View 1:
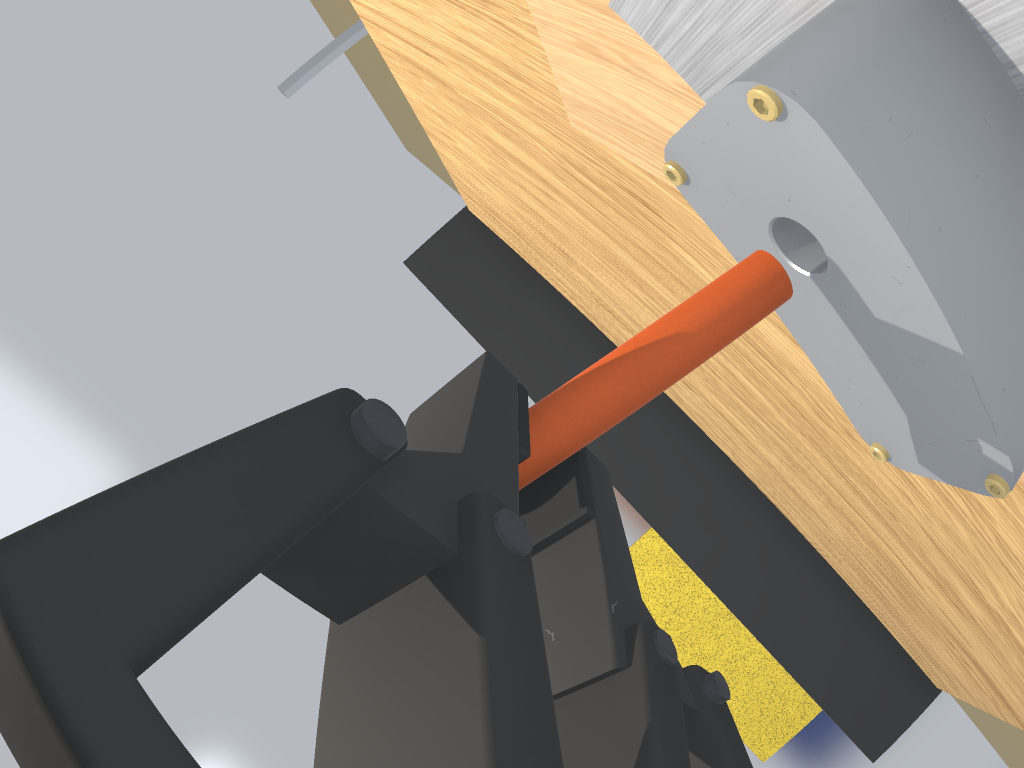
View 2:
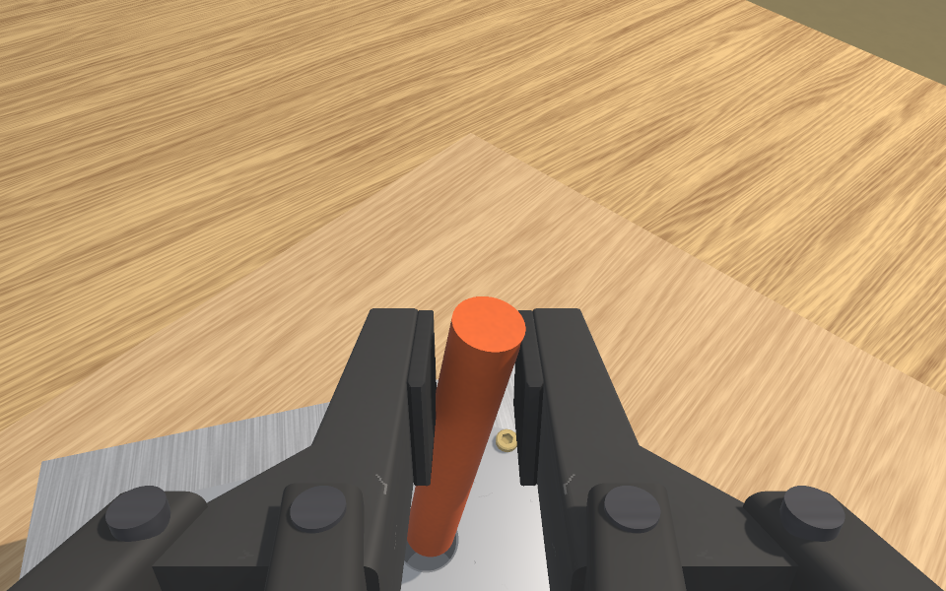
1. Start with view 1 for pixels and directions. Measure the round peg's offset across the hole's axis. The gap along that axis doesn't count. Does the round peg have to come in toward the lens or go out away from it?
out
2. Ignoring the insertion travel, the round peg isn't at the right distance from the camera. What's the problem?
It's too close to the camera.
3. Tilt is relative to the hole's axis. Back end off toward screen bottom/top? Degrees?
Toward screen top, 9°
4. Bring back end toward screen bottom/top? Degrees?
Toward screen bottom, 9°
